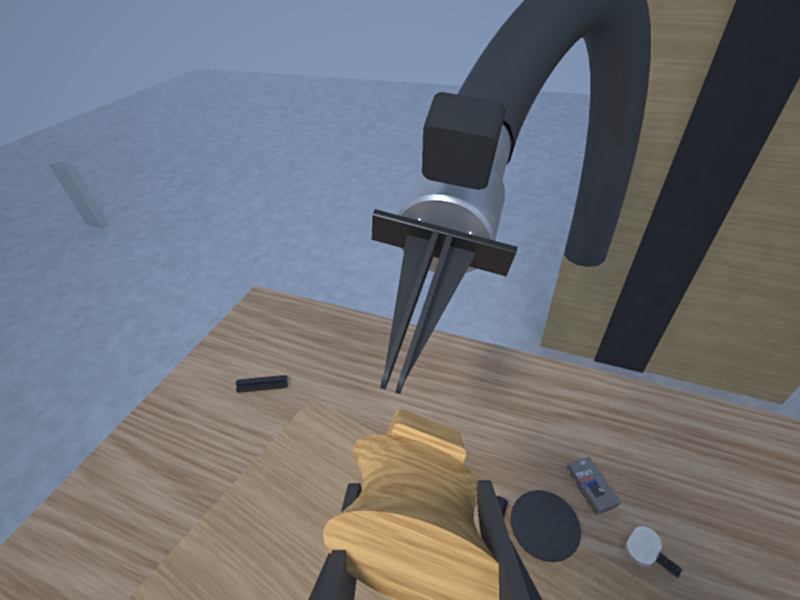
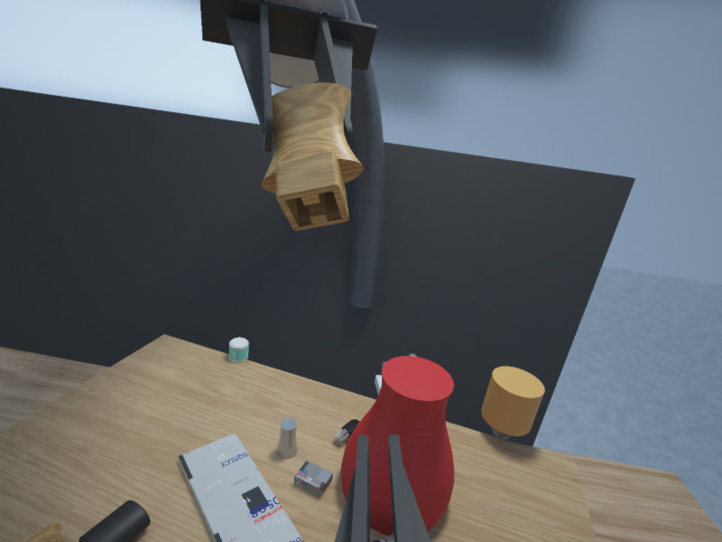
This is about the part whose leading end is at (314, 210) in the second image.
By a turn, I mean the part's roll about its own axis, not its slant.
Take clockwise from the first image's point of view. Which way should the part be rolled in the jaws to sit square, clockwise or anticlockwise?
Anticlockwise
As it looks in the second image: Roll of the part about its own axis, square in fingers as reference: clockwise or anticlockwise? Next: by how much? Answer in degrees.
Anticlockwise, 24°
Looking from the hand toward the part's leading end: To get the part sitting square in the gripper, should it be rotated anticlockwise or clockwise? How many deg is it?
Anticlockwise, 24°
